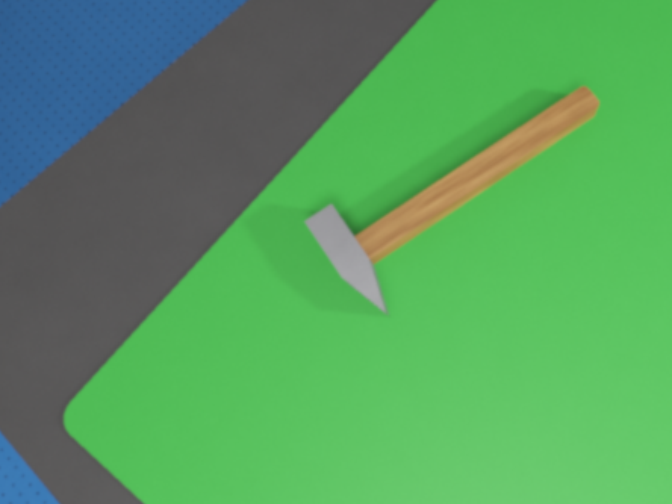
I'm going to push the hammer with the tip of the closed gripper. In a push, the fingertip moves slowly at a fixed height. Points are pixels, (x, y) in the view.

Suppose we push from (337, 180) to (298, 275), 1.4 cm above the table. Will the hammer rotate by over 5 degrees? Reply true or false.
true
